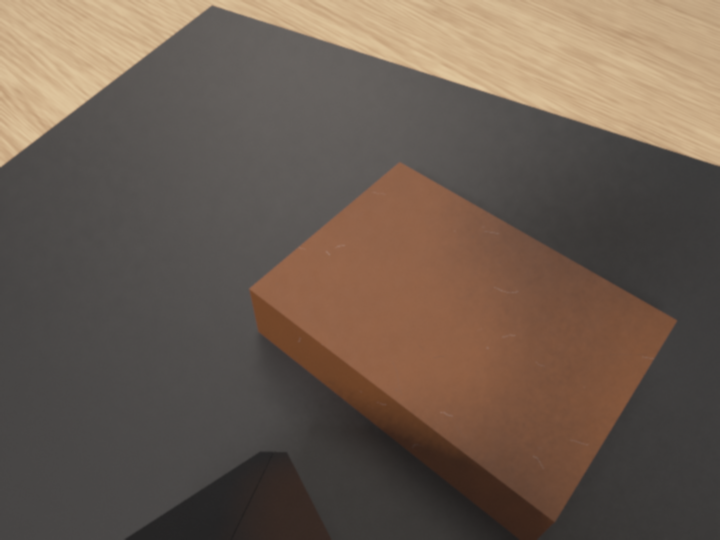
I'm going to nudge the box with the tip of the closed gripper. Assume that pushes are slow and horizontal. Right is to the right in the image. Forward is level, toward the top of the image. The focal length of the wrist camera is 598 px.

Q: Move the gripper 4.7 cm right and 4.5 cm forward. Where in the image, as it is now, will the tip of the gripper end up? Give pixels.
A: [436, 335]

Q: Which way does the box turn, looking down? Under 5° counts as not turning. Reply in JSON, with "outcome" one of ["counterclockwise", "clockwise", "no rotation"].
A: {"outcome": "no rotation"}
